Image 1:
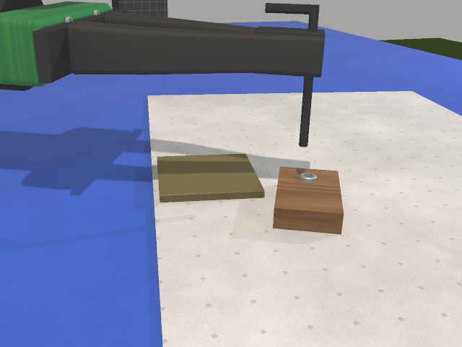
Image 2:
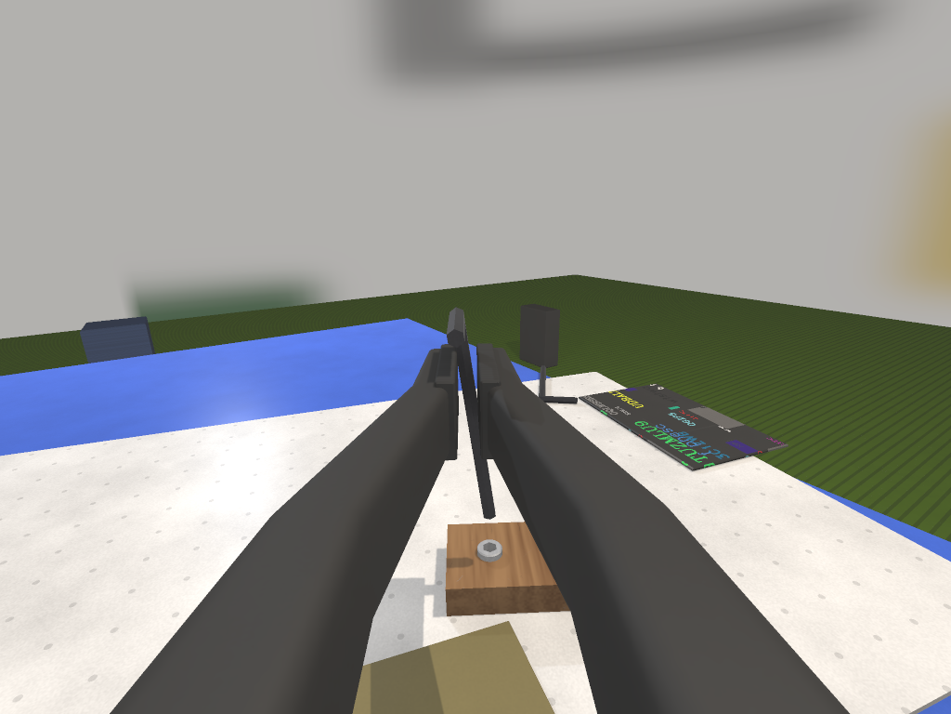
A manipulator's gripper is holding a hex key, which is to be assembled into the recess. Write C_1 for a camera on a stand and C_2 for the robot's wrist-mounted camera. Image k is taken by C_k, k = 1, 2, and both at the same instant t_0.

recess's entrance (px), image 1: [308, 175]
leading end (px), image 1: [303, 146]
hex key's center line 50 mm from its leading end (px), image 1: [311, 46]
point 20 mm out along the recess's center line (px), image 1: [311, 139]
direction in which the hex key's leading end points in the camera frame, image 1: [-0.04, 0.96, 0.27]
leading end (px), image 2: [489, 515]
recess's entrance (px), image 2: [489, 547]
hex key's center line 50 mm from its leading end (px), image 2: [466, 373]
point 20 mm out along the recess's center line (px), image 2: [489, 497]
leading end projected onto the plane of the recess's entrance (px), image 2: [489, 555]
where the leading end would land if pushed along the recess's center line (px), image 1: [300, 174]
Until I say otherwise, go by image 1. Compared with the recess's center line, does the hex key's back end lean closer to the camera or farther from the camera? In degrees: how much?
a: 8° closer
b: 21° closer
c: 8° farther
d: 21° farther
c
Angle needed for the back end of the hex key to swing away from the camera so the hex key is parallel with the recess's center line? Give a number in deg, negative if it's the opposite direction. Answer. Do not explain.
-8
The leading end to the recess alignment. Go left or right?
right
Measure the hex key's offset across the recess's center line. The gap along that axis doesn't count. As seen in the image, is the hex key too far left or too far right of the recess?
Too far left
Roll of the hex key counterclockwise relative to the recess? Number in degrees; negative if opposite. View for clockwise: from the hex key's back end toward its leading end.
-1
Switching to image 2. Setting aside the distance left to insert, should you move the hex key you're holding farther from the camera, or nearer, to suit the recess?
Farther
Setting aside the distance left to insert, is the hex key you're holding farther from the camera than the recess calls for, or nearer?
Nearer
